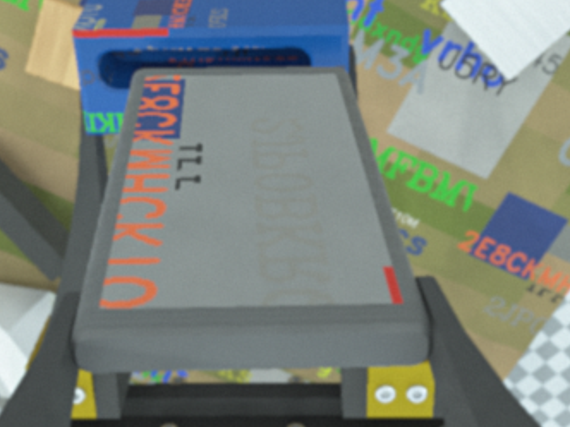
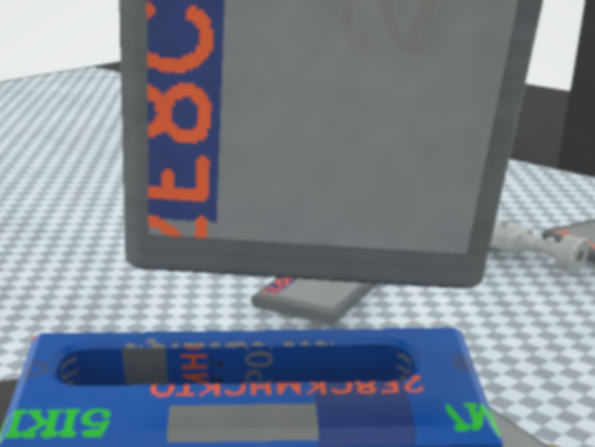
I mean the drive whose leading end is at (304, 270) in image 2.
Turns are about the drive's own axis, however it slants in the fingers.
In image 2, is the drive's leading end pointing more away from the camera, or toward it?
Away
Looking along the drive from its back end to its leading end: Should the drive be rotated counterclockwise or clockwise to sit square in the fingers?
Counterclockwise
